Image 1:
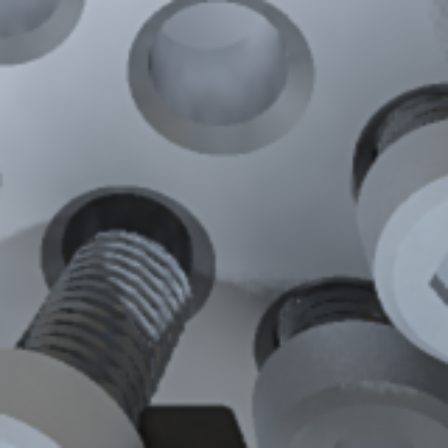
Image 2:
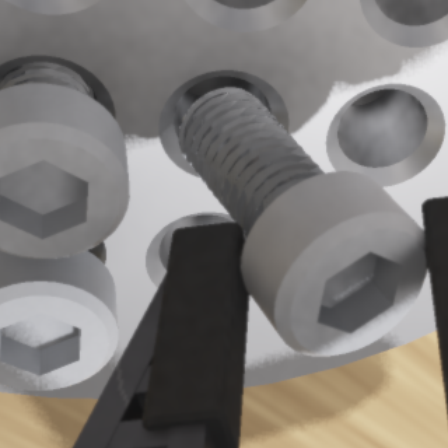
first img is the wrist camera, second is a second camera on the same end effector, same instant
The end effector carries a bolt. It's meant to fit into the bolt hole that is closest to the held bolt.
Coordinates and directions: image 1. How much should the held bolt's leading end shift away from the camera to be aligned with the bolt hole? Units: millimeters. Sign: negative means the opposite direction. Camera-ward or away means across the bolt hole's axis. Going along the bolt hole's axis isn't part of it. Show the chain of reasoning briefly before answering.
Image 1: tip at (131, 285), bolt hole at (127, 262)
Image 2: tip at (220, 127), bolt hole at (224, 127)
Let g be the gap along the axis, d the offset away from image 1's camera, and s the offset to the right in image 1
s ≈ 0.3 mm
In image 1 it looks 2.1 mm out along the axis: 0.56 g + 0.83 d = 2.1
In image 2 it looks -0.1 mm out along the axis: 0.55 g - 0.83 d + 0.09 s = -0.1
Solving: g = 1.8 mm, d = 1.3 mm
Answer: -1.3
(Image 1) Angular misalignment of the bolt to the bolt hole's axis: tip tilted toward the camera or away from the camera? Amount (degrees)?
3° away
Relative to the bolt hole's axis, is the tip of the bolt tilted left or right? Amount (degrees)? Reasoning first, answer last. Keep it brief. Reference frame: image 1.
Tip at (131, 285)
20 mm back along its center line: (63, 409)
If it were straight, that would be at (135, 433)
The difference has a component of 71.1 px left
At about 12.34 px/mm, that's 71.1 / 12.34 = 5.8 mm
Its tail end leans asin(5.8 / 20) = 17° that way, so its tip points right
Answer: 17° right
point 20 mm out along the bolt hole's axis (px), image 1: (130, 404)
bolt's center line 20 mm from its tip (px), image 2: (292, 212)
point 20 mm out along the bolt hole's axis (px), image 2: (245, 222)
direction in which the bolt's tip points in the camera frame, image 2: [-0.51, -0.57, 0.65]
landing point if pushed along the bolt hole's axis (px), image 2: (219, 120)
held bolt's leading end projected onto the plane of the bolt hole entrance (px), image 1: (130, 274)
